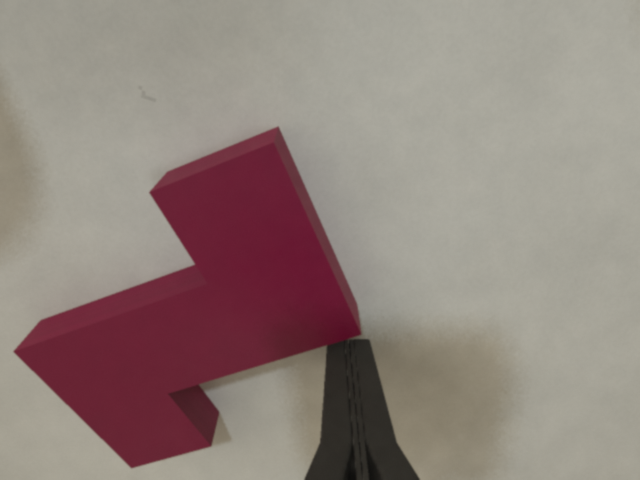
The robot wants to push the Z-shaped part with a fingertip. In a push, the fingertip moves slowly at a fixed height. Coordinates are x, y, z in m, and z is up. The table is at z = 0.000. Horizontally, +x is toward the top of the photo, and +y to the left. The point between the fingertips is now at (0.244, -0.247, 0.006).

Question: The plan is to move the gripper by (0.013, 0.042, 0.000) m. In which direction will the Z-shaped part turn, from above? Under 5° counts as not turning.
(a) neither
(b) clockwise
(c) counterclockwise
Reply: c
